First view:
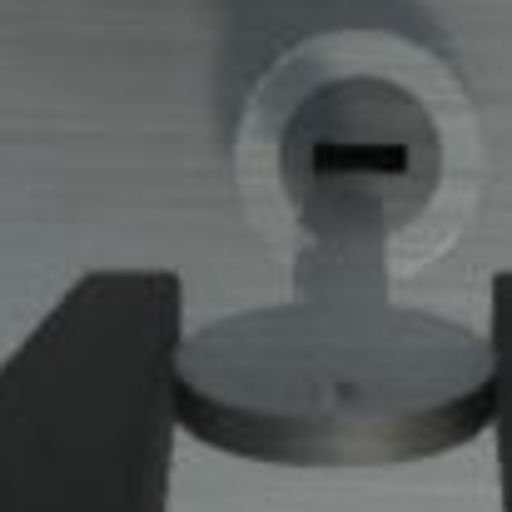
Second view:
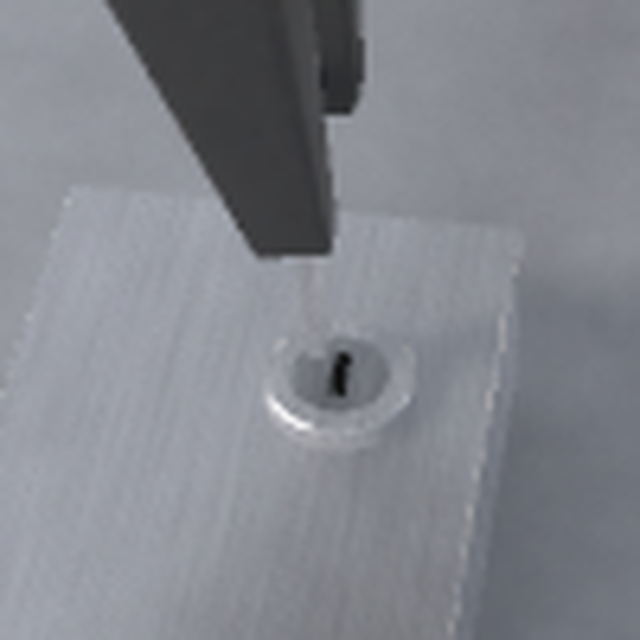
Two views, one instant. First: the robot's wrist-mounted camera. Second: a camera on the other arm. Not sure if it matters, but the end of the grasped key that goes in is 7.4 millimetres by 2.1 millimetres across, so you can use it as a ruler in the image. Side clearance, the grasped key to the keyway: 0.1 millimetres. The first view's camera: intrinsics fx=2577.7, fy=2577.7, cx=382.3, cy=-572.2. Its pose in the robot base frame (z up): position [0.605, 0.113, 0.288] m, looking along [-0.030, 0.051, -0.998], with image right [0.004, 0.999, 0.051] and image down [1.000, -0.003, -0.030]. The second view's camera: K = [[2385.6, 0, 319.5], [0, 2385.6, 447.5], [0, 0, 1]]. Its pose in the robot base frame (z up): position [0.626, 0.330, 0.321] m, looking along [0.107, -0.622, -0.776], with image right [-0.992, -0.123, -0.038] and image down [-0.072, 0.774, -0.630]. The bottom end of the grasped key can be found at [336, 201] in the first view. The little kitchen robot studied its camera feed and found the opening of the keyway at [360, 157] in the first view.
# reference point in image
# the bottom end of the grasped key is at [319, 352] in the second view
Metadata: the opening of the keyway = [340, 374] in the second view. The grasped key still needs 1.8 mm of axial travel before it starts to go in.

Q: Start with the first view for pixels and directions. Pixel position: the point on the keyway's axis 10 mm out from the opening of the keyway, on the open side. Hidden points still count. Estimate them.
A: [365, 190]
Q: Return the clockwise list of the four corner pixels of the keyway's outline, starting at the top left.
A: [314, 142], [407, 145], [406, 173], [313, 170]
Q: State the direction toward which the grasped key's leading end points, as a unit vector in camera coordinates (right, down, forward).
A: [-0.02, 0.00, 1.00]
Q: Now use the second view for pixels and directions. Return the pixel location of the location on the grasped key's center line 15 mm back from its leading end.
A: [312, 273]
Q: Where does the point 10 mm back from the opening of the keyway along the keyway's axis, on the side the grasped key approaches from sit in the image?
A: [337, 324]
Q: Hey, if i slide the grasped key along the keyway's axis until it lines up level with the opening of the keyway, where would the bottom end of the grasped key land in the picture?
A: [320, 361]
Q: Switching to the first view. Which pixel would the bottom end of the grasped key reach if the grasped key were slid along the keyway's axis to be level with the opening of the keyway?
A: [335, 195]
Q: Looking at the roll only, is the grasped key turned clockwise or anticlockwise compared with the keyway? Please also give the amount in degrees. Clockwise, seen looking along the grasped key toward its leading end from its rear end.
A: Anticlockwise, 2°
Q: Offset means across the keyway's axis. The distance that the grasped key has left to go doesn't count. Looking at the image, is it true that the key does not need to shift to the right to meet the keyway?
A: No
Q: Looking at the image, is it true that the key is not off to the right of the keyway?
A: Yes
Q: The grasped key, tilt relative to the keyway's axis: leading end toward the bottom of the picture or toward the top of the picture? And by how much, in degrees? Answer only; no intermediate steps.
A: Up, 2°
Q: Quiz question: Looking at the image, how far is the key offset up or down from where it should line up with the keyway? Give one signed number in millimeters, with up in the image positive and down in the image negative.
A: -3 mm
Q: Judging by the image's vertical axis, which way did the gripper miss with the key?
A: Down
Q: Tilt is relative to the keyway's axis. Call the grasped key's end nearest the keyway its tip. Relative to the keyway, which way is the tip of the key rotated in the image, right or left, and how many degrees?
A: Right, 2 degrees
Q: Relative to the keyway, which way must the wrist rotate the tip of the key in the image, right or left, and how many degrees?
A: Left, 2 degrees
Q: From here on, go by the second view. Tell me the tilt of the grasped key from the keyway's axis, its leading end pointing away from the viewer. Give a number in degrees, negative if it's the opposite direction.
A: -2
